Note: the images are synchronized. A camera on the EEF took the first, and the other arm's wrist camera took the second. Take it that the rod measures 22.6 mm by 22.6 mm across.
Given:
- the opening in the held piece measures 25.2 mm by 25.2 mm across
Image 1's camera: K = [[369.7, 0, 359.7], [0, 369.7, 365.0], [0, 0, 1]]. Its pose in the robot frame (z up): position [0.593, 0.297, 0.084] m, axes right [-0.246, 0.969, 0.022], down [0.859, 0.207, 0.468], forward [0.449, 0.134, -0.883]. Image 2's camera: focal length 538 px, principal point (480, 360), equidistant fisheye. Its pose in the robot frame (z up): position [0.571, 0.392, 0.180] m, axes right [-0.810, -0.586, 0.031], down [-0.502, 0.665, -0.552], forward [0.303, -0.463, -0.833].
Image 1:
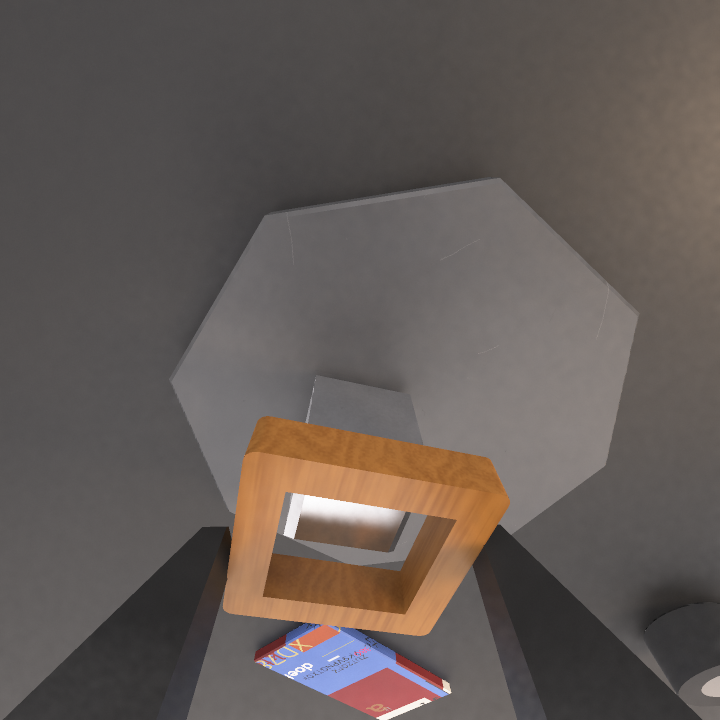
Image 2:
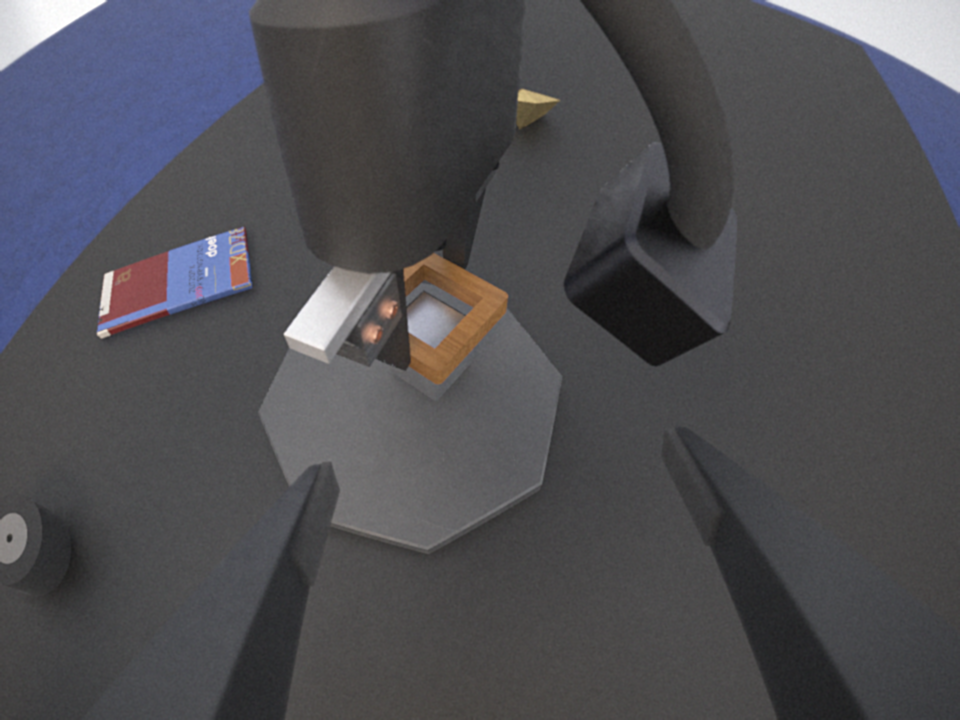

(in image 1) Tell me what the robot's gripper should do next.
It's lined up and straight, so push it straight on.

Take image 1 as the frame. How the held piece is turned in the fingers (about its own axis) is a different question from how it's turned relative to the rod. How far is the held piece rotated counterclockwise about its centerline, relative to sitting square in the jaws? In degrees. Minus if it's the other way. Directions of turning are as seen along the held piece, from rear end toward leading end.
-14
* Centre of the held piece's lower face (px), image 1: (352, 518)
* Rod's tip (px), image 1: (353, 513)
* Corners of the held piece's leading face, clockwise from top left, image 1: (258, 412), (495, 457), (420, 593), (234, 568)
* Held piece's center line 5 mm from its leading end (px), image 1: (352, 543)
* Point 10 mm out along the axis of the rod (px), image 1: (353, 565)
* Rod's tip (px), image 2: (427, 321)
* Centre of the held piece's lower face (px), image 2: (429, 318)
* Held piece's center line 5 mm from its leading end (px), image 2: (429, 309)
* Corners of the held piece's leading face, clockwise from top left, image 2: (350, 328), (422, 262), (508, 310), (439, 387)
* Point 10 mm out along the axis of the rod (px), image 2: (426, 302)
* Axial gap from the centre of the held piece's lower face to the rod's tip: 1.8 mm
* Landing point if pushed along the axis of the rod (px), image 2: (430, 322)
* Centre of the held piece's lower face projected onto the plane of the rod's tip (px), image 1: (352, 510)

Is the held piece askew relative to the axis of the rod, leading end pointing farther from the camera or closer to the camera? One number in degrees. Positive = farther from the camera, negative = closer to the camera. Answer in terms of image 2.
0

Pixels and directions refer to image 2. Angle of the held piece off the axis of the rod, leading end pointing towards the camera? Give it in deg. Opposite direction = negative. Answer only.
0
